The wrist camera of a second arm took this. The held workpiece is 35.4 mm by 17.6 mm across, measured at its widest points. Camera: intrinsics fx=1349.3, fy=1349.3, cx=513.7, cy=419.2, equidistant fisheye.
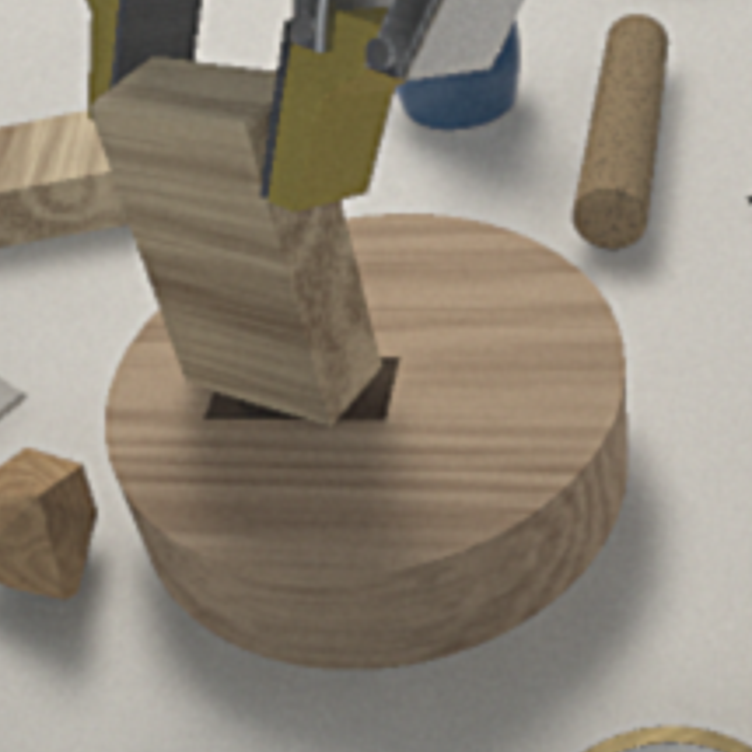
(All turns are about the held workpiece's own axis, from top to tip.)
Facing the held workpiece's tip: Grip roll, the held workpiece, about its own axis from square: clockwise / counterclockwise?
Clockwise
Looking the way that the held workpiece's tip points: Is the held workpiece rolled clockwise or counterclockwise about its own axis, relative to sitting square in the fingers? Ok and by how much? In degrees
Counterclockwise, 9°
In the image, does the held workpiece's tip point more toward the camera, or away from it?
Away
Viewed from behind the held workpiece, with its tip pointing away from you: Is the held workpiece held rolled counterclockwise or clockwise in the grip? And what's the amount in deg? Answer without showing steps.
Counterclockwise, 9°
